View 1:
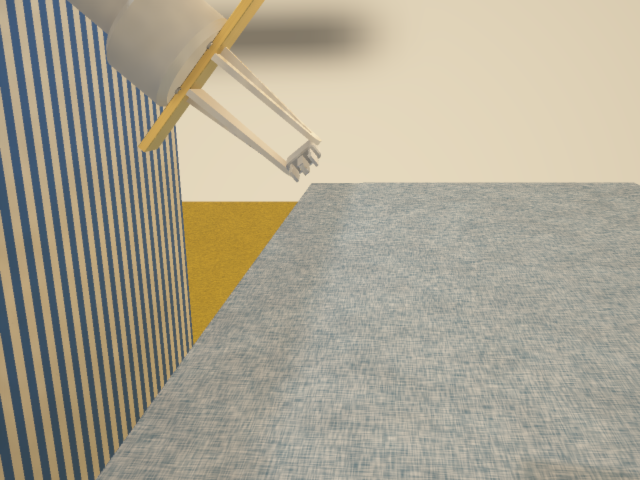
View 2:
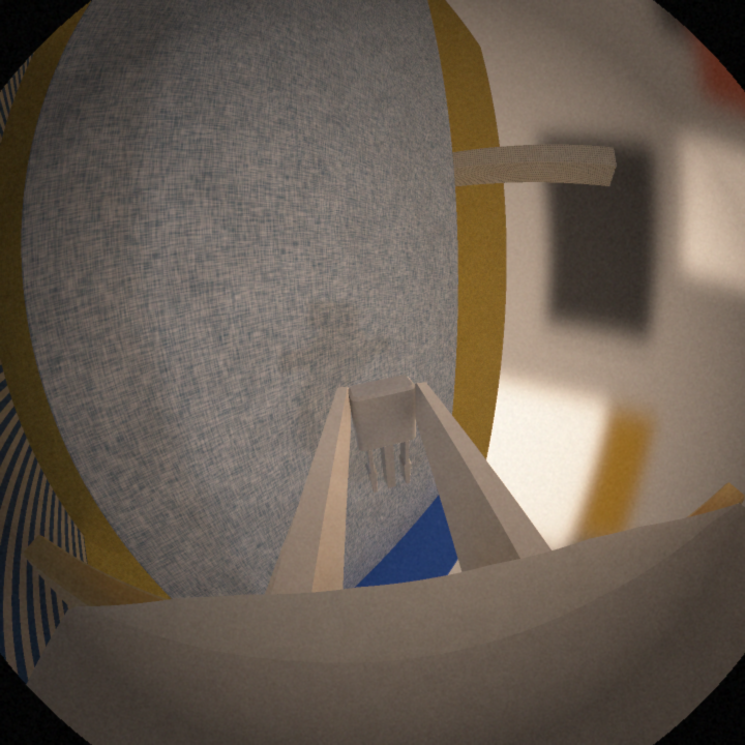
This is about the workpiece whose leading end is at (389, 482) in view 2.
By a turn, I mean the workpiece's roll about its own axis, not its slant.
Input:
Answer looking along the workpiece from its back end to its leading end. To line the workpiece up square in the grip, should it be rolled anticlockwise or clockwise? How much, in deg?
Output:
12 degrees clockwise

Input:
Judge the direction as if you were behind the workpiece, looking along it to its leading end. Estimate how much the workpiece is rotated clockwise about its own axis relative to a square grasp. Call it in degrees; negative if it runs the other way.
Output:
-12

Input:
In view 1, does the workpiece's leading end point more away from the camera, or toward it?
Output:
toward
